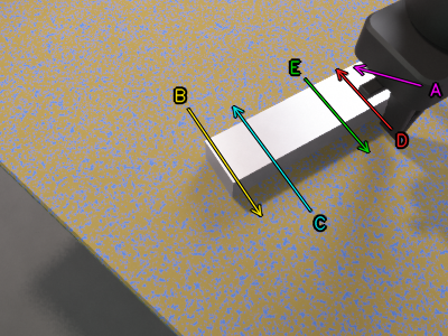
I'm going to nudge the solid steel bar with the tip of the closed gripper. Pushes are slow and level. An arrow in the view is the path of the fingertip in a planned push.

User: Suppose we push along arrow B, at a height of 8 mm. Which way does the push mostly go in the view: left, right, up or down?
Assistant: down

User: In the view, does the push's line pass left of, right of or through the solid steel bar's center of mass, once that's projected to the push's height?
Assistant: Left of it

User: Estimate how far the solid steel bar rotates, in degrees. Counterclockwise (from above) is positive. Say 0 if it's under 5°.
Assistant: 35
